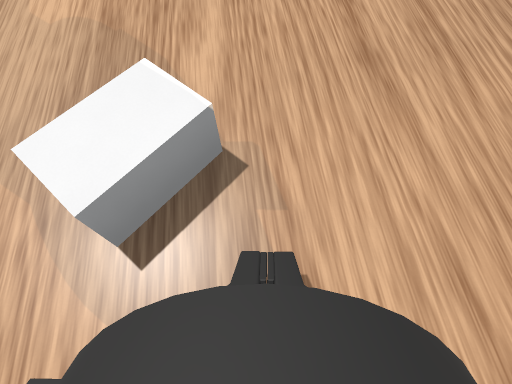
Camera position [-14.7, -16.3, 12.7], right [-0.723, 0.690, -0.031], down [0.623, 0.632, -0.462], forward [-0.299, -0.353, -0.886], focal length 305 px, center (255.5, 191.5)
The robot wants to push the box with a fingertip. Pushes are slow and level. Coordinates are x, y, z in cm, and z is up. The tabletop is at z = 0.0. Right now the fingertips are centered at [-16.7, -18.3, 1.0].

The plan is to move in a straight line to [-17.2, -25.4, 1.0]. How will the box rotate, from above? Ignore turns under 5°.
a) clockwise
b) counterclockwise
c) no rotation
b

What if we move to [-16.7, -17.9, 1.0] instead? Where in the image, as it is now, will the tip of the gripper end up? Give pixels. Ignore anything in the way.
[275, 274]

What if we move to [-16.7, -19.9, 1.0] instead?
[238, 237]

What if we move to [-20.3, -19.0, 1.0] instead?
[316, 195]
